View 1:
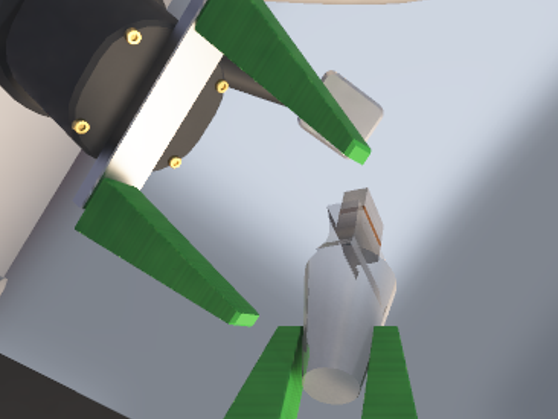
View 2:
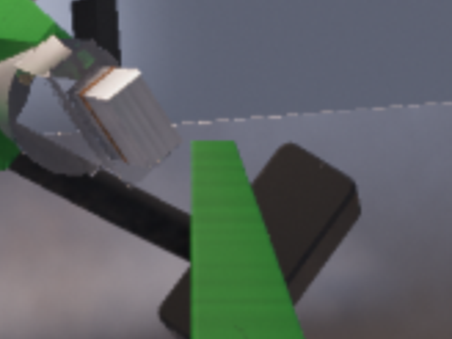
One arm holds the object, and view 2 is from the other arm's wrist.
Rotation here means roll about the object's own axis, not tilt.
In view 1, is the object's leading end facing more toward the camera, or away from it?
away
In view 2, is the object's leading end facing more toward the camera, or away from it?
toward
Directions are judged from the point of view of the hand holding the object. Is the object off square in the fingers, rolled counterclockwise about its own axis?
yes
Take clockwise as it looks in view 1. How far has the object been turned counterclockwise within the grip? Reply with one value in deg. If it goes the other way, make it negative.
13.3
